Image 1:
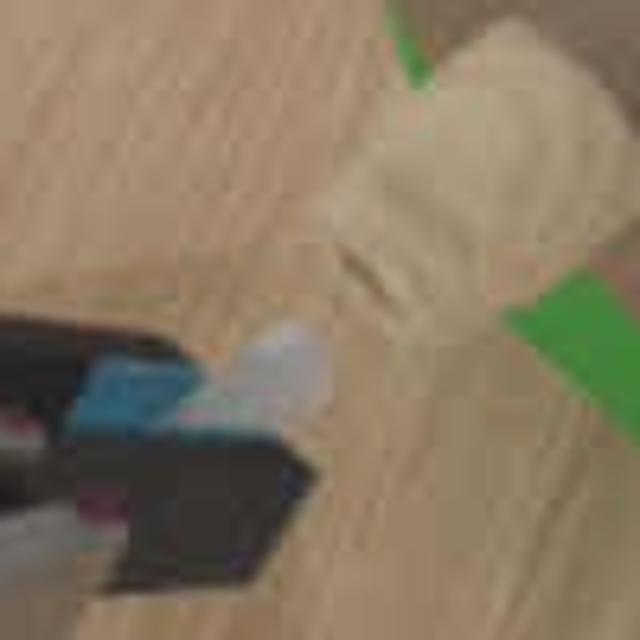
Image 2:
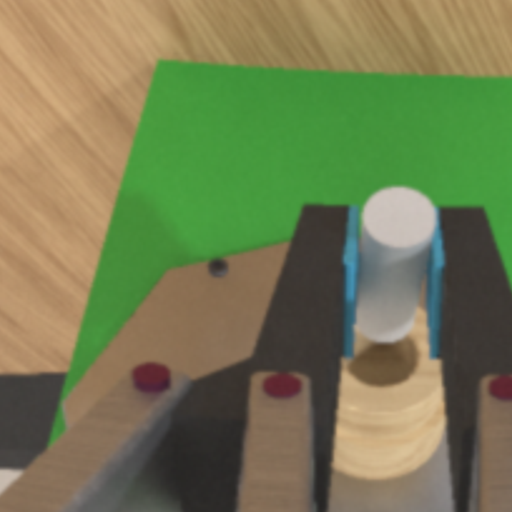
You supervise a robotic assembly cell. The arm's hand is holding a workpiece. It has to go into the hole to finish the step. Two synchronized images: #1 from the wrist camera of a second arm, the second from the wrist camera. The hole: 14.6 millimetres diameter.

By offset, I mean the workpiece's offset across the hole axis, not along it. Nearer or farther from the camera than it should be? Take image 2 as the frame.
farther

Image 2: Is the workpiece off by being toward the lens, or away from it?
Away from the lens, 2.9 mm.

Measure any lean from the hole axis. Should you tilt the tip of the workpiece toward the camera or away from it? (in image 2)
toward

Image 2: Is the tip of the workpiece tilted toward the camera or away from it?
away

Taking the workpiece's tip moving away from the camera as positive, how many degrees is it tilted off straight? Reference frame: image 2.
3.1°

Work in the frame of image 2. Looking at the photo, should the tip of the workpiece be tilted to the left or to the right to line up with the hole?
To the right.
